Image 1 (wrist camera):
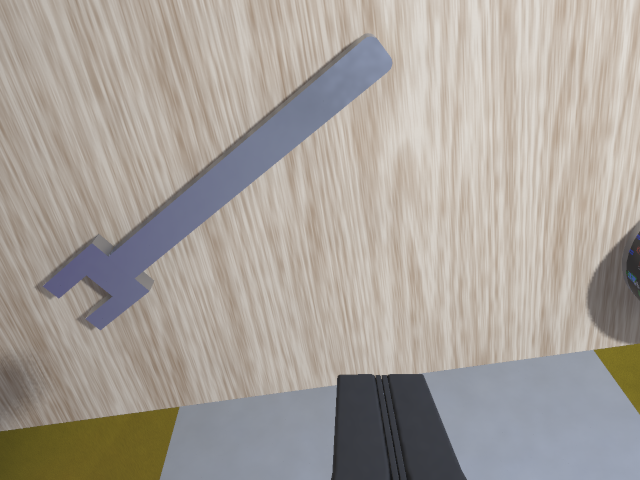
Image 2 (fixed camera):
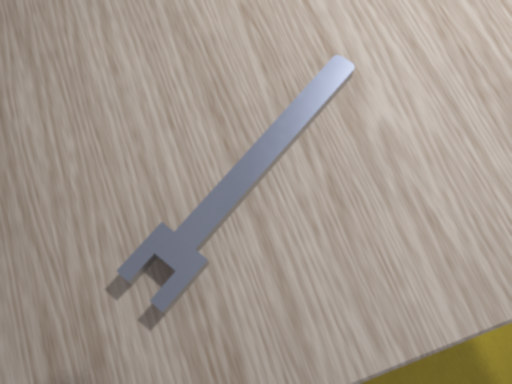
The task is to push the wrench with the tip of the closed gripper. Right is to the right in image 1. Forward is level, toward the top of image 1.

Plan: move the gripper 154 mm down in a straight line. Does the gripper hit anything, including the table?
No.
